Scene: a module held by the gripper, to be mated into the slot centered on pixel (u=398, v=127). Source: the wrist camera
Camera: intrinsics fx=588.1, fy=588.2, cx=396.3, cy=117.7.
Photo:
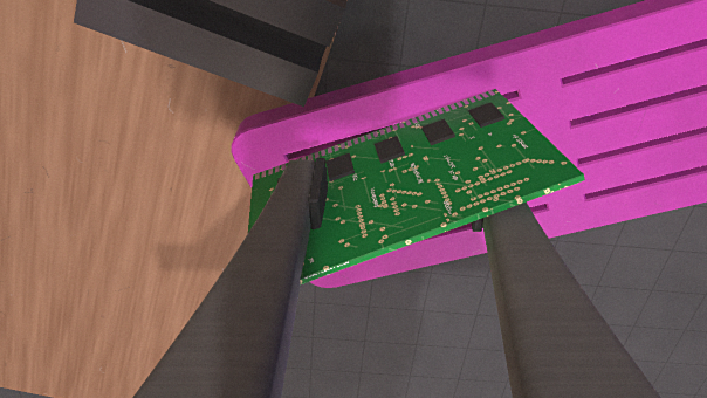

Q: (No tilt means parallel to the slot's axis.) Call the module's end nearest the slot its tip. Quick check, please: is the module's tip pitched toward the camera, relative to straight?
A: No
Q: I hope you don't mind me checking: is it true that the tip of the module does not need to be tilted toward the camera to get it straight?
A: No
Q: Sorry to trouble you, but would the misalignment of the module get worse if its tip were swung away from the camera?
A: Yes
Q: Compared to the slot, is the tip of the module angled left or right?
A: Left.
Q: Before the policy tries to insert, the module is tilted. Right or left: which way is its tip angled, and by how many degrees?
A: Left, 10.1 degrees
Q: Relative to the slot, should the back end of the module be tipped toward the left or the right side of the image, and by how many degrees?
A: Toward the left side, 10.1 degrees
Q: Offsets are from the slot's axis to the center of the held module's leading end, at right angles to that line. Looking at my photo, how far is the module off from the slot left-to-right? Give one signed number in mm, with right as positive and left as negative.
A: -7 mm
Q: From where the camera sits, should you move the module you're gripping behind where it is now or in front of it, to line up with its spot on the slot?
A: Behind
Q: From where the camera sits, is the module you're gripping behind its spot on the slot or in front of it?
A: In front
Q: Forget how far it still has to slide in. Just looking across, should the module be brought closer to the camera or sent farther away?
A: farther away
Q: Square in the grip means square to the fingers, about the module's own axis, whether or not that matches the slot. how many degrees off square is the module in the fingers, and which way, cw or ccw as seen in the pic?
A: 16.9° ccw
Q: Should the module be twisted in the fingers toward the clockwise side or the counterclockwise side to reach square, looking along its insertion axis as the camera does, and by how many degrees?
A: the clockwise side, 16.9 degrees
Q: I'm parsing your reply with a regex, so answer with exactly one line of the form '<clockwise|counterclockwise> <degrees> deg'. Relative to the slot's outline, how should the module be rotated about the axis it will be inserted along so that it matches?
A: counterclockwise 2.3 deg
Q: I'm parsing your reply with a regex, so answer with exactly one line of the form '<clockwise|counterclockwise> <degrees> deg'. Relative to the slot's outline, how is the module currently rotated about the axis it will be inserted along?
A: clockwise 2.3 deg
